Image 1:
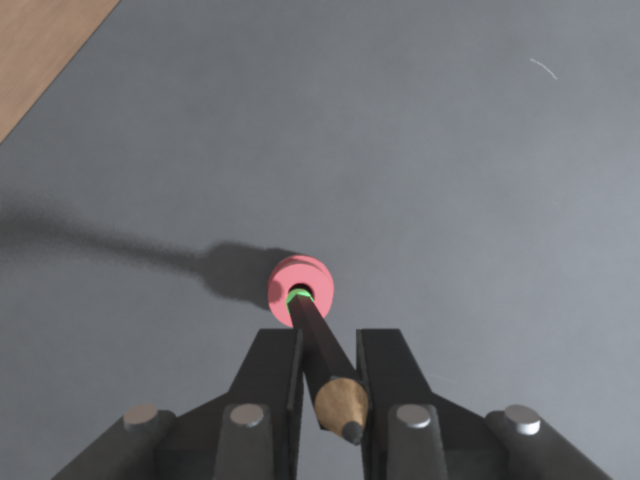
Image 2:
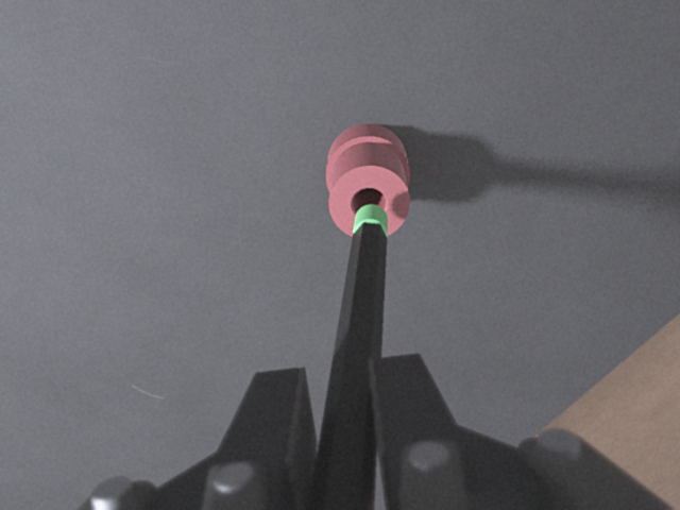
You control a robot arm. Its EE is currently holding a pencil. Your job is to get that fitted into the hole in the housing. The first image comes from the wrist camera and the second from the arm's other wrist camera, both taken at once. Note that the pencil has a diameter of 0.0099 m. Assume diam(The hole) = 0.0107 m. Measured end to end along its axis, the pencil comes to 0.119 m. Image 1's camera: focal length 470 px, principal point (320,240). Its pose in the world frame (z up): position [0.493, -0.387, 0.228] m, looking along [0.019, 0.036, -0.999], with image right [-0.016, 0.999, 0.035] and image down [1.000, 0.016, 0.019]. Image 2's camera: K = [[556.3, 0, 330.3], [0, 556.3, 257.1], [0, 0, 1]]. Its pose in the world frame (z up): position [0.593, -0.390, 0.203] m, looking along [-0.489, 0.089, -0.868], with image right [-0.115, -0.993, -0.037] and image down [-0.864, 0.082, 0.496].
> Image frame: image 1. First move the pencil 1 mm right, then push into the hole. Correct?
Not yet. Swing the pencil's back end 4.2° left, pivoting on its leading end. Then make that move, and guide it straight in.
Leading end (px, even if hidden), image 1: (298,301)
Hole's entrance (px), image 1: (300,296)
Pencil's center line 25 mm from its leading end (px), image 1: (303,313)
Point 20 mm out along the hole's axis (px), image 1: (299,303)
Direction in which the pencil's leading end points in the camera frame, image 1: [-0.11, -0.02, 0.99]
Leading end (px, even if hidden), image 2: (371,218)
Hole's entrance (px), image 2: (369,204)
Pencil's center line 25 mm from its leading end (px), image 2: (367,259)
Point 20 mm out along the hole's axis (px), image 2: (370,232)
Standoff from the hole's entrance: 11 mm
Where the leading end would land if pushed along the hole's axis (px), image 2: (370,202)
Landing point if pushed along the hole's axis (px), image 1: (298,297)
